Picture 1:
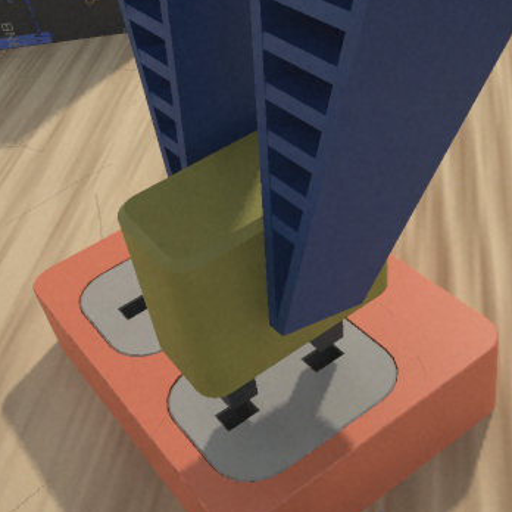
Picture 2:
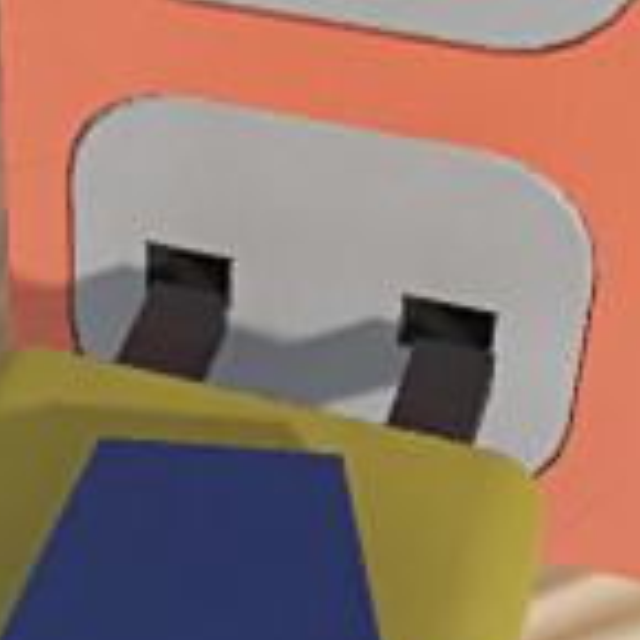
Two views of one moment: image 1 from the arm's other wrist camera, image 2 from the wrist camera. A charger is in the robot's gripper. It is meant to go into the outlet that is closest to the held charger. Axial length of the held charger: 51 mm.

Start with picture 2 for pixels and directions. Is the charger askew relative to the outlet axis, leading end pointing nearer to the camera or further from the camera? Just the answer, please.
Nearer
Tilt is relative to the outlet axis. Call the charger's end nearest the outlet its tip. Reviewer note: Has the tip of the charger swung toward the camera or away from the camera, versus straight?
The tip has swung 6° toward the camera.
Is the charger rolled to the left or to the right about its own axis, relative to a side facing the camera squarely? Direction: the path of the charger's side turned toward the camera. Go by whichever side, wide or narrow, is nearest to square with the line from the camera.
Left
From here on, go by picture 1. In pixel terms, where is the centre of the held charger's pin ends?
[283, 368]
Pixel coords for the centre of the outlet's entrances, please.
[280, 384]
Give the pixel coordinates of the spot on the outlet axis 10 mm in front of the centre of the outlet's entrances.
[273, 351]
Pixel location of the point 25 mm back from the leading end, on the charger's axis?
[271, 284]
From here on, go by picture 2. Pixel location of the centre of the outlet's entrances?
[314, 301]
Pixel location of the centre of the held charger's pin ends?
[321, 330]
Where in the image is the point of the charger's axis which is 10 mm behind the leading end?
[286, 415]
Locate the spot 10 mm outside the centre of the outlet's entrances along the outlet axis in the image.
[280, 375]
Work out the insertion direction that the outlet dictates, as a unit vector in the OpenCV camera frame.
[0.39, -0.60, 0.70]
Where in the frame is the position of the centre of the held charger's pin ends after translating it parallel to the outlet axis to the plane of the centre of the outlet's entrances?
[333, 304]
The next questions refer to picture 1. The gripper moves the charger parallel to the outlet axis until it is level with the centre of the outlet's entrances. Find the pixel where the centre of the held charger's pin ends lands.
[286, 379]
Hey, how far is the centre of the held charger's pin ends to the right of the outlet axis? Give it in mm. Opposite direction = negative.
1.4
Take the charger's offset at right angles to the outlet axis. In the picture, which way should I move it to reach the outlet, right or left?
left
